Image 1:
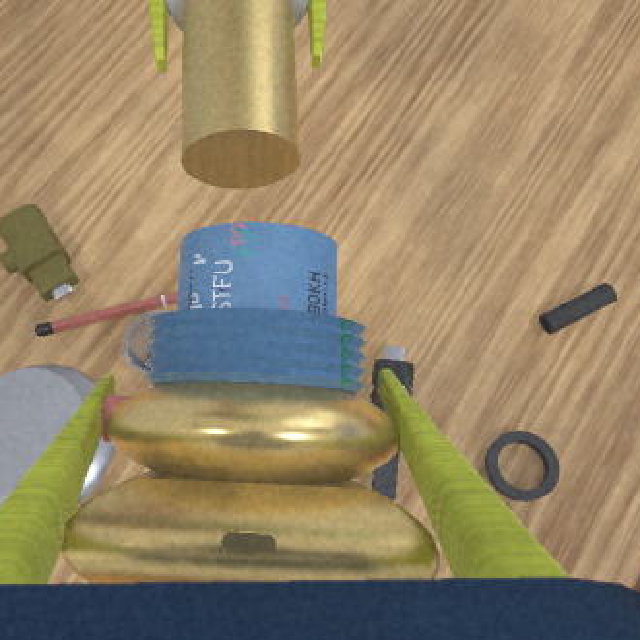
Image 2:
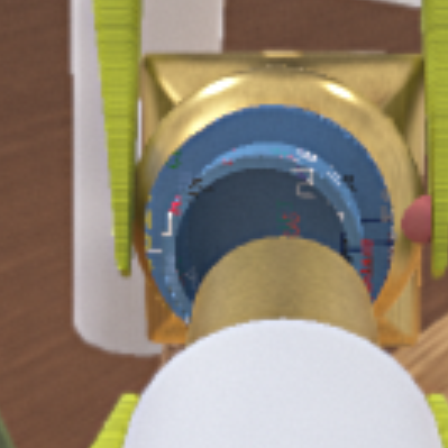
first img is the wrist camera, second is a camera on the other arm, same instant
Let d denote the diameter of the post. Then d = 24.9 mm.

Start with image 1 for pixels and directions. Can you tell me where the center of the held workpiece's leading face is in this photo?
(259, 245)

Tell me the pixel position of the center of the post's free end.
(240, 161)

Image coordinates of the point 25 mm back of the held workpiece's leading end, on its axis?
(254, 372)

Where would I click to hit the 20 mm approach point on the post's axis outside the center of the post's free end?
(242, 250)

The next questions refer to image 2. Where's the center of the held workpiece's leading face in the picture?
(261, 255)

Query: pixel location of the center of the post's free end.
(282, 323)

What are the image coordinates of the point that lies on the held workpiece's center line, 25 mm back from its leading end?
(272, 226)

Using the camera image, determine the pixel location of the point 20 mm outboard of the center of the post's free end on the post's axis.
(282, 275)

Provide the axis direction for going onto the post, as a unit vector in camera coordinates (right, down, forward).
[0.00, 0.34, -0.94]

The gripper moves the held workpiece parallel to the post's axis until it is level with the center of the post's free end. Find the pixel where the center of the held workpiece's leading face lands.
(258, 301)

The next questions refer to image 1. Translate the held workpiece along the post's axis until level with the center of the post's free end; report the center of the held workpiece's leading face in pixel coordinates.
(256, 153)

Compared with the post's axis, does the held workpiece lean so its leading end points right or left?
Right

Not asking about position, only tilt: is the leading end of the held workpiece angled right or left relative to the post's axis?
Right

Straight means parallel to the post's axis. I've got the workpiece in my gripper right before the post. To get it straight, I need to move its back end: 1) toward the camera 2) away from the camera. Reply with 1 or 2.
1

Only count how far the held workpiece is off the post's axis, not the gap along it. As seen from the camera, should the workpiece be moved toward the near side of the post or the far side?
far

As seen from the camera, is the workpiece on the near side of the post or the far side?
near
